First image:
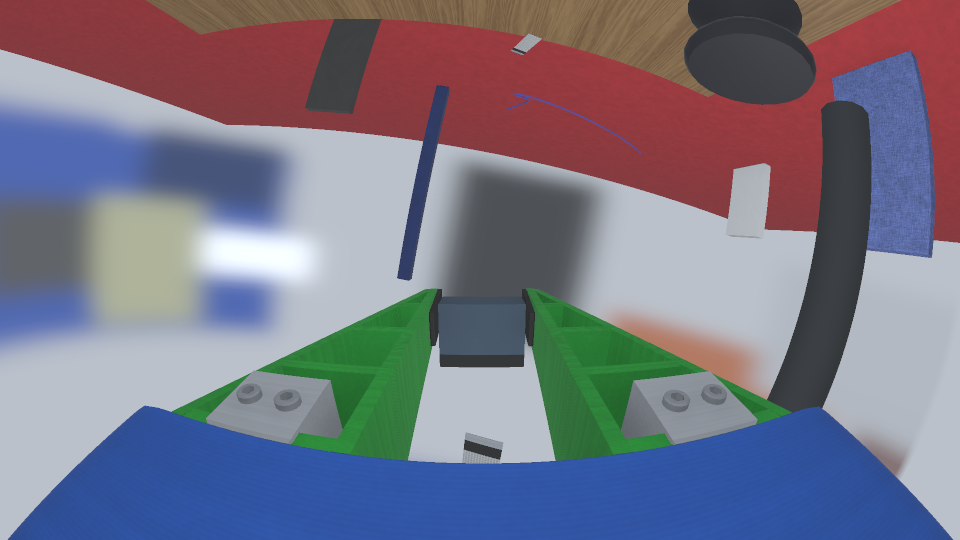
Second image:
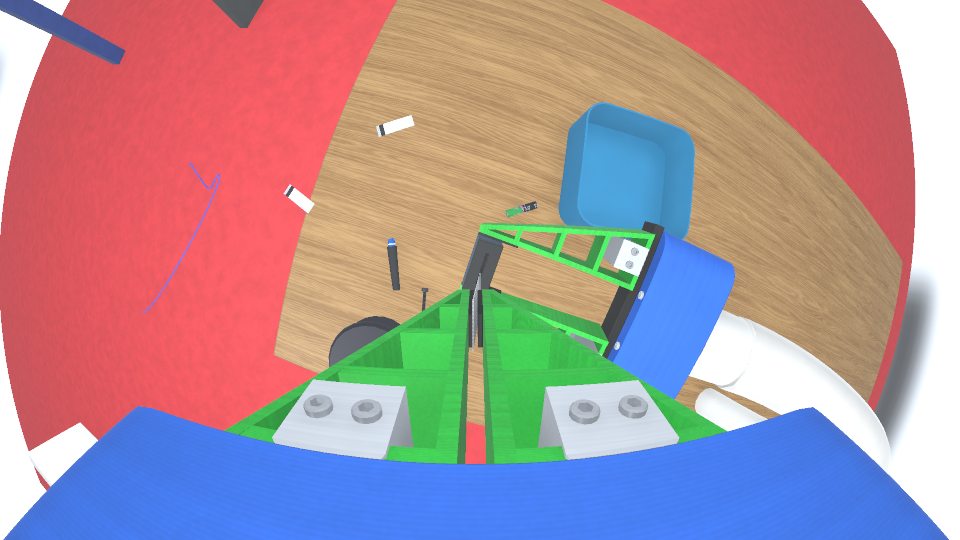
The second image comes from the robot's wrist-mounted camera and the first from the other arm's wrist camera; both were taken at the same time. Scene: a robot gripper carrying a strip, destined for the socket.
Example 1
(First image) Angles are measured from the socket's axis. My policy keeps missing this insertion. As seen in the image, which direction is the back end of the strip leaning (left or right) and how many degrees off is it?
Left, 6 degrees

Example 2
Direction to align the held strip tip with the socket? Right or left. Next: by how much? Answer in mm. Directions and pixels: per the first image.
left, 1.0 mm

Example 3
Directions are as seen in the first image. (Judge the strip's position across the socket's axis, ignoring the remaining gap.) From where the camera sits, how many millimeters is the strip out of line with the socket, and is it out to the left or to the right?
1.0 mm, to the right

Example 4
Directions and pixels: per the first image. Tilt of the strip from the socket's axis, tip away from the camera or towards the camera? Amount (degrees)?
towards, 5°

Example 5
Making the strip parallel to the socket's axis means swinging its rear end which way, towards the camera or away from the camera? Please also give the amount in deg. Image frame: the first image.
towards, 5°

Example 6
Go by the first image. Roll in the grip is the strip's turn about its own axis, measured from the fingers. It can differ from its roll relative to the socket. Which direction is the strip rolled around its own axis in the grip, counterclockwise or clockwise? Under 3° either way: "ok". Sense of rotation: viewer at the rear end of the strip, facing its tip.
ok

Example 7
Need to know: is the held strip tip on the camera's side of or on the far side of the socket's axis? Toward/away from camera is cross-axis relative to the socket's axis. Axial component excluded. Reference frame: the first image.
far side

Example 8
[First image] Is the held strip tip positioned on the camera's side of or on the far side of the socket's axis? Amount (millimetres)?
far side, 1.5 mm

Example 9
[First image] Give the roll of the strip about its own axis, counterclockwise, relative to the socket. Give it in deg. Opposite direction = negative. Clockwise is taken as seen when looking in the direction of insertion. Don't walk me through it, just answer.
18
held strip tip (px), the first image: [484, 437]
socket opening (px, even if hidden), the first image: [481, 360]
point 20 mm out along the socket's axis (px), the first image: [481, 405]
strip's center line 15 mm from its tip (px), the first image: [480, 462]
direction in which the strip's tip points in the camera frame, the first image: [0.10, -0.98, -0.20]
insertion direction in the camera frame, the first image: [0.00, -0.99, -0.11]
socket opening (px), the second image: [482, 269]
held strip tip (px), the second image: [479, 291]
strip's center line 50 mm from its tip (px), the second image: [473, 323]
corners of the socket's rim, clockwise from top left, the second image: [486, 253], [488, 254], [478, 284], [475, 283]
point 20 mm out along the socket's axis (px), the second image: [482, 279]
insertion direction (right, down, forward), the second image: [-0.01, -0.26, 0.96]
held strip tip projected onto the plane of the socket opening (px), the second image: [479, 269]
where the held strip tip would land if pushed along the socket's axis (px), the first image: [484, 359]

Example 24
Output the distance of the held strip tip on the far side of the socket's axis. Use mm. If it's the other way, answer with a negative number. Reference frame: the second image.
0.4
